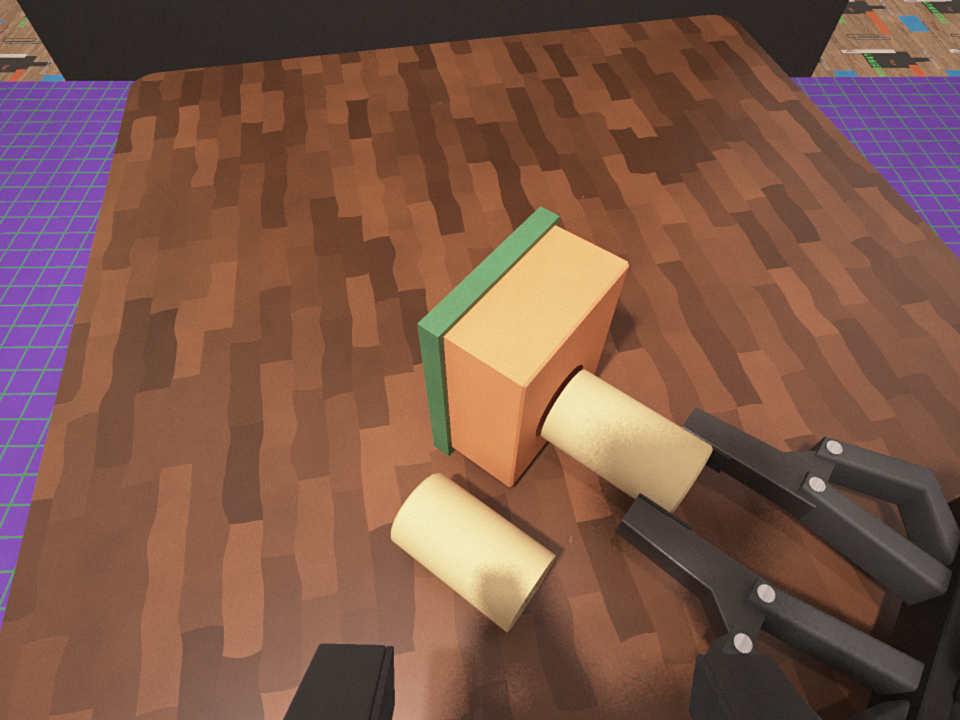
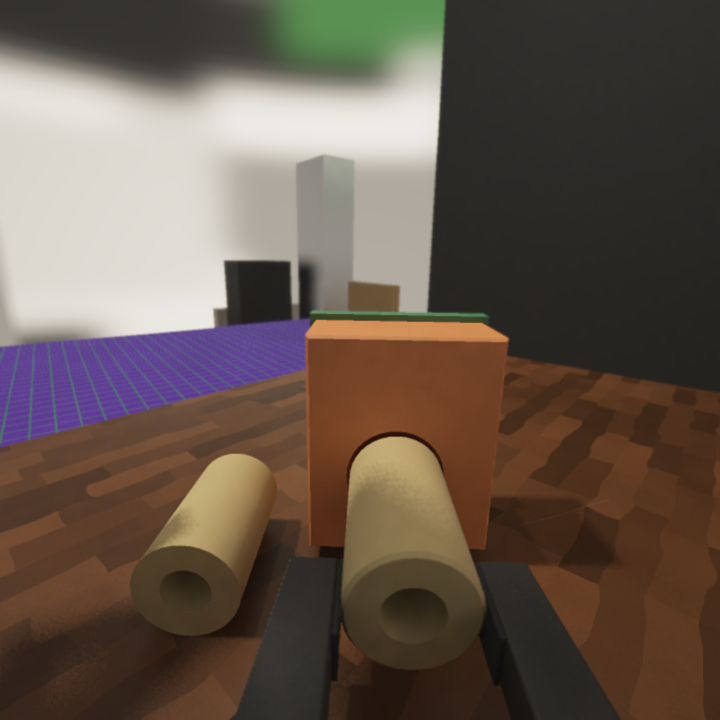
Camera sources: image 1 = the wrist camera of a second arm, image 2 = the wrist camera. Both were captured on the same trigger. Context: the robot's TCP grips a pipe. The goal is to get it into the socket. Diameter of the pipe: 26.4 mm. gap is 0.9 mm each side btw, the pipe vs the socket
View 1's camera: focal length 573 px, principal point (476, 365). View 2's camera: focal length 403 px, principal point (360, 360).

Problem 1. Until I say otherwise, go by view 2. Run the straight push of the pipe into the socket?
Yes. It's lined up and straight, so push it straight in.
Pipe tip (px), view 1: (563, 403)
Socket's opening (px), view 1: (559, 401)
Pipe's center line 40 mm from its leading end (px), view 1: (673, 473)
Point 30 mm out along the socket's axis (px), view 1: (640, 452)
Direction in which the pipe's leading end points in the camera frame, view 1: [-0.79, -0.51, 0.34]
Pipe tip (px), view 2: (395, 478)
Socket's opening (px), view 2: (395, 476)
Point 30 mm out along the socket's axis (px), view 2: (405, 548)
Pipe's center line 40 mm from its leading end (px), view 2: (410, 592)
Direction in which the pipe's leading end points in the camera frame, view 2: [0.02, -0.26, 0.97]
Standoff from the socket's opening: 1.5 mm
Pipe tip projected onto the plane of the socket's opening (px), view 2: (395, 476)
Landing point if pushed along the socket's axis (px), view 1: (560, 401)
